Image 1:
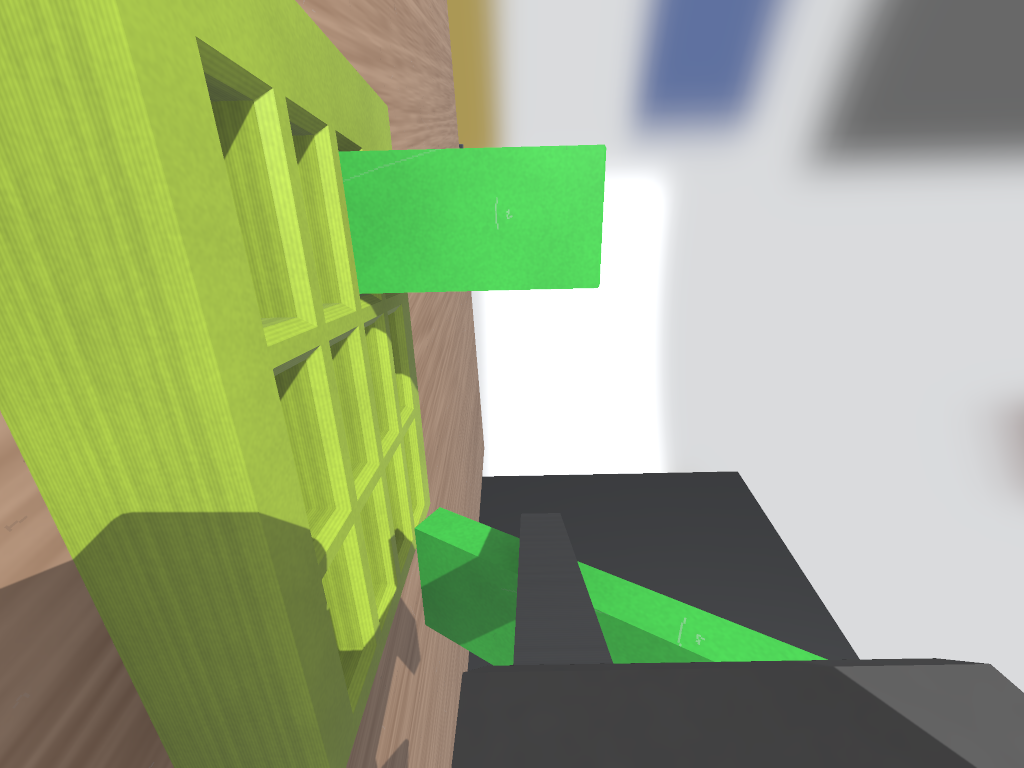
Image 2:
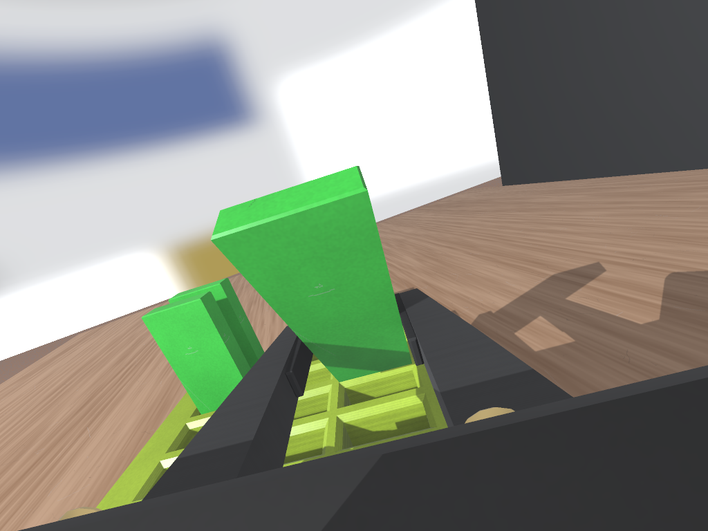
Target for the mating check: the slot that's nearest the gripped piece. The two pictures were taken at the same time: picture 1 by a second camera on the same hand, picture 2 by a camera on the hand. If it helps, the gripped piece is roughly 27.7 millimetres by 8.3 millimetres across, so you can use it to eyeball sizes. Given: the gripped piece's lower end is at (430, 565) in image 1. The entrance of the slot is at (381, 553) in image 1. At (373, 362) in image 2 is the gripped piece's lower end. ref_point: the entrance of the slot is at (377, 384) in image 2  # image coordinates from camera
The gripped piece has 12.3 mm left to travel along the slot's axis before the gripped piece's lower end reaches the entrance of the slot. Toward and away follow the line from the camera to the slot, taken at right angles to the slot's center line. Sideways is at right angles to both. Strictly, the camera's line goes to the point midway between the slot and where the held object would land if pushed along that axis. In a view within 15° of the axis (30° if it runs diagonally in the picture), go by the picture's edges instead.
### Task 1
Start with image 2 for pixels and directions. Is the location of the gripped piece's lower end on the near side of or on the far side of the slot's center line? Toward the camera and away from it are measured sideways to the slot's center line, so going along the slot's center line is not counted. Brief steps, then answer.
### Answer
Image 2: leading end at (373, 362), slot at (377, 384)
Image 1: leading end at (430, 565), slot at (381, 553)
Let g be the gap along the axis, d the offset away from image 2's camera, and s the offset to the right in image 2
s ≈ 1.1 mm
In image 2 it looks 7.5 mm out along the axis: 0.76 g + 0.65 d = 7.5
In image 1 it looks 2.9 mm across the axis (down is positive): -0.77 d + 0.63 s = 2.9
Solving: g = 12.3 mm, d = -2.9 mm
Answer: near side

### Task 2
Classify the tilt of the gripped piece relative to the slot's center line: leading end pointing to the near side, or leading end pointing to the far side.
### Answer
far side

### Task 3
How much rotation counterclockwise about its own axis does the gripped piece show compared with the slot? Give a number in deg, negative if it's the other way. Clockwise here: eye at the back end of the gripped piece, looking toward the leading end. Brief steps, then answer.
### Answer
Across its leading end, its midline runs from (339, 371) to (407, 353)
Matched to the slot, that would run from (339, 371) to (407, 353)
So it's rolled about 0°
Answer: 0

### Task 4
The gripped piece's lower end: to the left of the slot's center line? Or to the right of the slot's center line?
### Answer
right
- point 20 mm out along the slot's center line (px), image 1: (464, 551)
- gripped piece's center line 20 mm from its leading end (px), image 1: (503, 601)
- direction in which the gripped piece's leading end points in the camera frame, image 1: [-0.86, -0.15, 0.48]
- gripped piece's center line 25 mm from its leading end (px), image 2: (357, 332)
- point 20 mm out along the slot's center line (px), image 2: (363, 342)
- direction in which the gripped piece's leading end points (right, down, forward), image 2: [0.25, 0.64, 0.73]
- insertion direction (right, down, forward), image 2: [0.30, 0.91, 0.29]
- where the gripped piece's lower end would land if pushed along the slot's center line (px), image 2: (382, 388)
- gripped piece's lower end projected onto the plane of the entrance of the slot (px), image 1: (378, 566)
